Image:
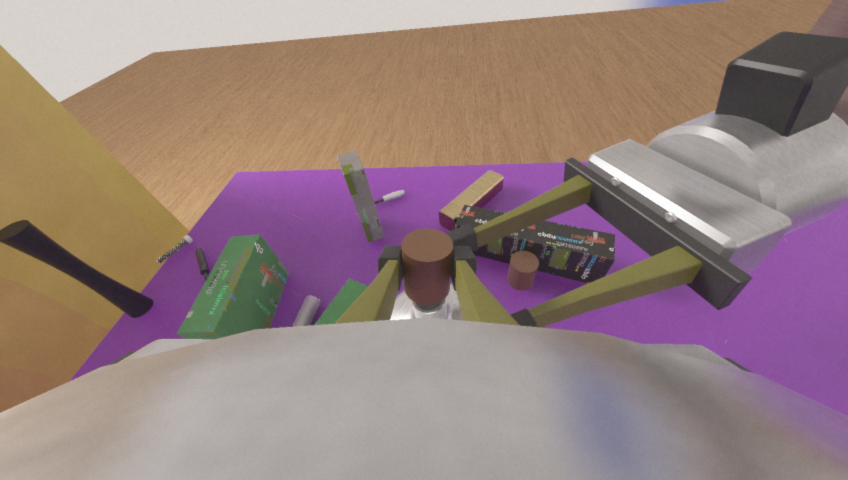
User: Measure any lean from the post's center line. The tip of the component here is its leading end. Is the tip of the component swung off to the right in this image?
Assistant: No.

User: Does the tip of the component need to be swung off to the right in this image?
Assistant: Yes.

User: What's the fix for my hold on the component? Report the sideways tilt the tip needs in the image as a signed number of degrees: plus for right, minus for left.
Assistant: 7°

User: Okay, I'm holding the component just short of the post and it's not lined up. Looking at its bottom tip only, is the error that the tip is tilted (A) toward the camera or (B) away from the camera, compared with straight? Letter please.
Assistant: A

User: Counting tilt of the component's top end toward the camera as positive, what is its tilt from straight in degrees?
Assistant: -9°
